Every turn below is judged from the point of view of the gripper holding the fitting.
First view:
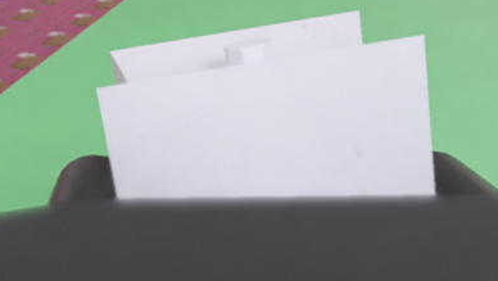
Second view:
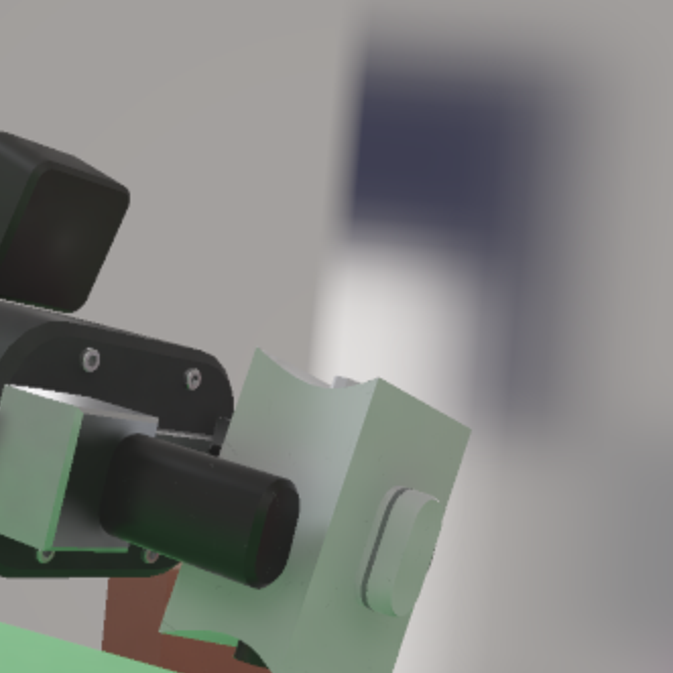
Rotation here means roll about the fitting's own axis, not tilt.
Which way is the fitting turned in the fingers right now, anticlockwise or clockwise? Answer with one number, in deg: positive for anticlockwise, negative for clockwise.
+9
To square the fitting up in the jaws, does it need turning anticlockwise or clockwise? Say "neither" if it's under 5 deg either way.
clockwise
